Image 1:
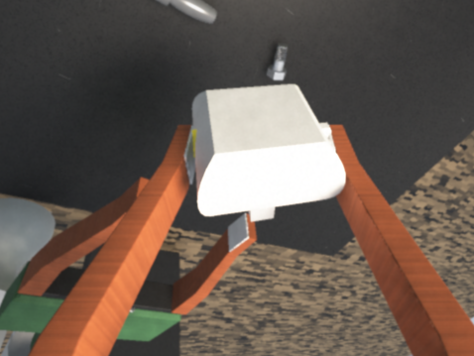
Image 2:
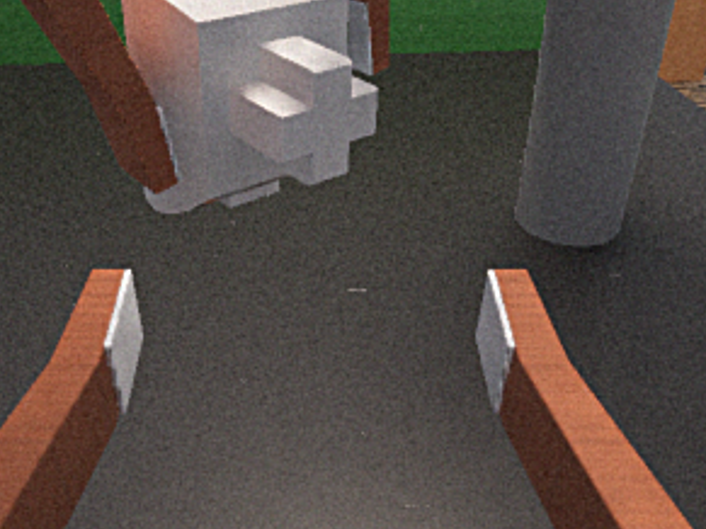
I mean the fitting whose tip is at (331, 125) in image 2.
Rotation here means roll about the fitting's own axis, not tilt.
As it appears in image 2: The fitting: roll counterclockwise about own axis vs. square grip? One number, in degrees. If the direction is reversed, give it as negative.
-12
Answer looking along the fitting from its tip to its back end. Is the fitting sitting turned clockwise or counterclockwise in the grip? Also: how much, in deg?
12 degrees clockwise
